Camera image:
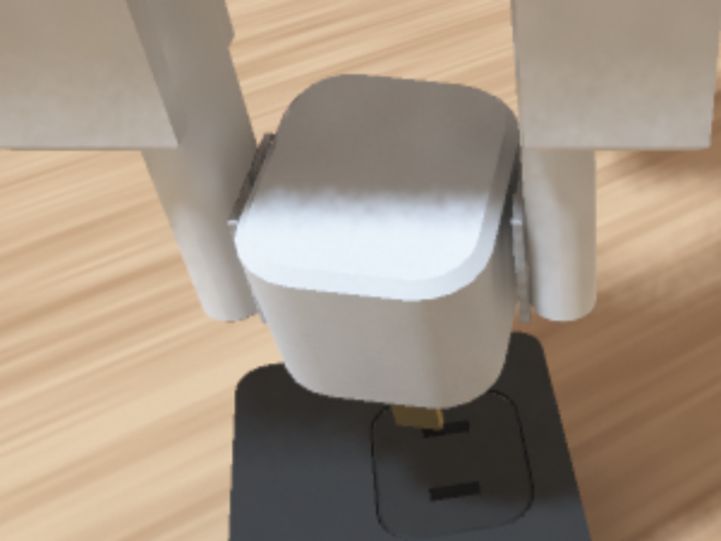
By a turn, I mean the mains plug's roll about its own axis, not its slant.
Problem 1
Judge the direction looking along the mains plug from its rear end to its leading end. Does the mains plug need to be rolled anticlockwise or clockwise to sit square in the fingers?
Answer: anticlockwise

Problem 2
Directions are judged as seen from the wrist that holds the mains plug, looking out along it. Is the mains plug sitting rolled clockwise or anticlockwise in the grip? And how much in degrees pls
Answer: clockwise, 7.1 degrees

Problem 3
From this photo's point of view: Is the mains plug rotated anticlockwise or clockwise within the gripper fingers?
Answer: clockwise

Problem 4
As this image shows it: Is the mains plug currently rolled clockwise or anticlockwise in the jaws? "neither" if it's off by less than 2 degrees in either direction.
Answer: clockwise
